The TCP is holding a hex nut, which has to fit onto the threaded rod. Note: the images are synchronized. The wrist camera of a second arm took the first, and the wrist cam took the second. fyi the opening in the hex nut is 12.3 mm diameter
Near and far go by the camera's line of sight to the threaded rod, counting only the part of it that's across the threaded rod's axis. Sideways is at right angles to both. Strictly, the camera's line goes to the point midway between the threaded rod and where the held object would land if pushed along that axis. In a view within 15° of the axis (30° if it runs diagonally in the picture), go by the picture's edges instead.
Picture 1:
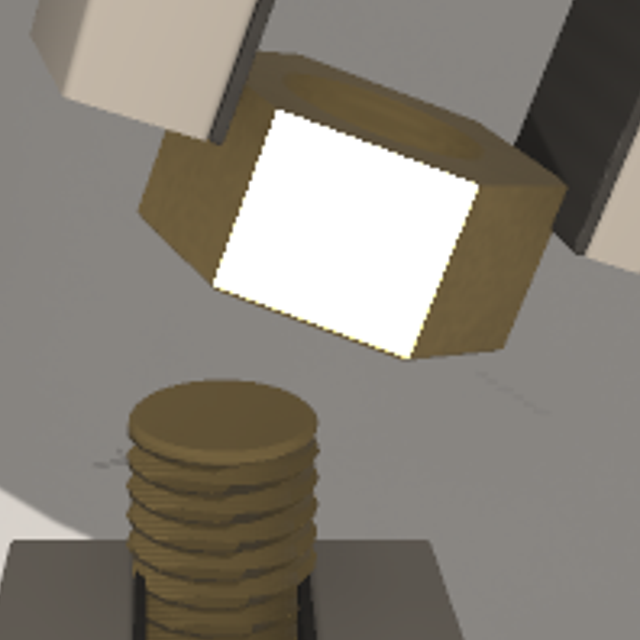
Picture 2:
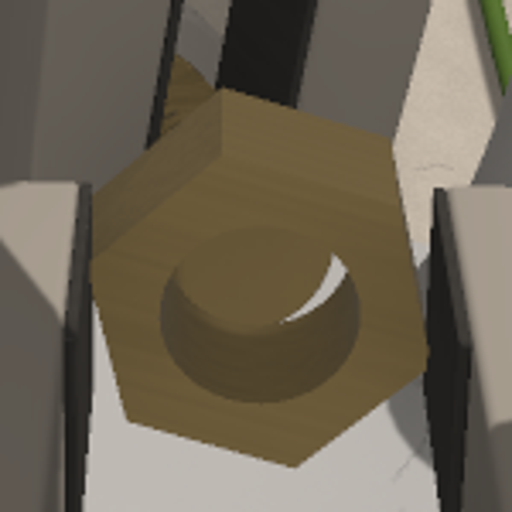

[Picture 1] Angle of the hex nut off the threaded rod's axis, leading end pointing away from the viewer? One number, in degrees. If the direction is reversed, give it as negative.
-5.7
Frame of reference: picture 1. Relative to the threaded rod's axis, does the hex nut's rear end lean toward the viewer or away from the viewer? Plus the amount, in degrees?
5.7 degrees away
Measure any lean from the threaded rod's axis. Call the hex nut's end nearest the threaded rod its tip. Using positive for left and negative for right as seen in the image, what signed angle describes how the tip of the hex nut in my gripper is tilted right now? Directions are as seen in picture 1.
19.2°
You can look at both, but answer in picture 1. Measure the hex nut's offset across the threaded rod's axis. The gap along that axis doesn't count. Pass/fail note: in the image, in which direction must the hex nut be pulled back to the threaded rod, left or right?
Left
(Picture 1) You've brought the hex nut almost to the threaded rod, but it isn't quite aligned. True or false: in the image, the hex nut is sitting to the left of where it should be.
False
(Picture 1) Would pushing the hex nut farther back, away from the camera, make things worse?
No
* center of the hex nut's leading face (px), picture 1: [318, 284]
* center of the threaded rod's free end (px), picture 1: [223, 414]
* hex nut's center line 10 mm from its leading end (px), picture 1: [382, 119]
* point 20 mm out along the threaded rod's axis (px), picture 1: [226, 91]
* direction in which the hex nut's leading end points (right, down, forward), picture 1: [-0.33, 0.87, 0.37]
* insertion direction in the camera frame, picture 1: [0.00, 0.89, 0.46]
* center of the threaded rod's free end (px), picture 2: [258, 257]
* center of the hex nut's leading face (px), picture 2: [257, 241]
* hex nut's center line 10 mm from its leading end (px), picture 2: [259, 315]
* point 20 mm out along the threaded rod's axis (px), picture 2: [371, 388]
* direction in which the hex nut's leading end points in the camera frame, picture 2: [0.02, -0.47, 0.88]
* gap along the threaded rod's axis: 10.5 mm
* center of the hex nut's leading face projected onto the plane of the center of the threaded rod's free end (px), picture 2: [203, 178]
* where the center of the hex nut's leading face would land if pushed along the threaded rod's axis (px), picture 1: [313, 453]
